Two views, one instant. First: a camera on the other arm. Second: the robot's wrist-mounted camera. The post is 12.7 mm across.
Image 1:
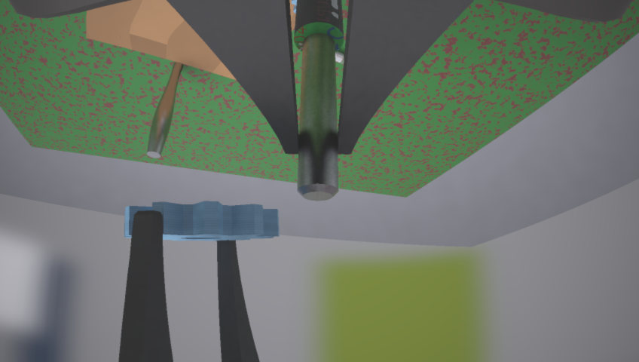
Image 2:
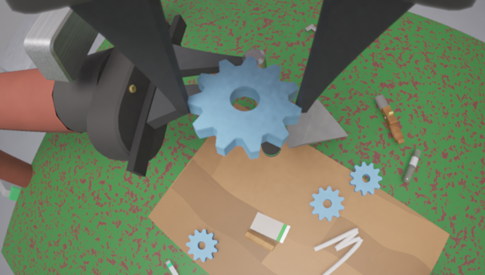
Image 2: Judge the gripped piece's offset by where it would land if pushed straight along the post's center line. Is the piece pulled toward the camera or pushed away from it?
pulled
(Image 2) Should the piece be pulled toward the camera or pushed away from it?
pushed
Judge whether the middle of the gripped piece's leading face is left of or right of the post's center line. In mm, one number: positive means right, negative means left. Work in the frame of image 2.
-10.6
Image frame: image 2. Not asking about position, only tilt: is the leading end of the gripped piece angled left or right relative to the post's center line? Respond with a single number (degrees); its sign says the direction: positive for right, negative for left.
-10
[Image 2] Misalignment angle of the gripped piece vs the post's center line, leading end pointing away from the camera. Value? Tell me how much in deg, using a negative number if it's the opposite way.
-1
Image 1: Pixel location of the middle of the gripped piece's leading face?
(200, 212)
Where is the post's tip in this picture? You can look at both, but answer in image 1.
(317, 196)
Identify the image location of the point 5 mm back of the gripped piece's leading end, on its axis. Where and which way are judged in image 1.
(201, 228)
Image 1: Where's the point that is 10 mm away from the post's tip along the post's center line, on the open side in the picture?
(317, 228)
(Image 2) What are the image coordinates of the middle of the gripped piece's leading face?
(244, 108)
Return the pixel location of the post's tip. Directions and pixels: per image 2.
(253, 54)
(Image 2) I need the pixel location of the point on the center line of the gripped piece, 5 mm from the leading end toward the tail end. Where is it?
(244, 102)
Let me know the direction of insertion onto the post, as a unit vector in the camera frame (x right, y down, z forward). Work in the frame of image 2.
[0.17, 0.38, 0.91]
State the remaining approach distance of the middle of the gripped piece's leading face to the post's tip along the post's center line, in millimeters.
5.8 mm
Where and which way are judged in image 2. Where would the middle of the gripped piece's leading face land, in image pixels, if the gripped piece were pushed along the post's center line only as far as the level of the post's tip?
(246, 114)
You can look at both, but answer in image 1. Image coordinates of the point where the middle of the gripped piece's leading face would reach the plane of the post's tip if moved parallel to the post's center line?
(202, 195)
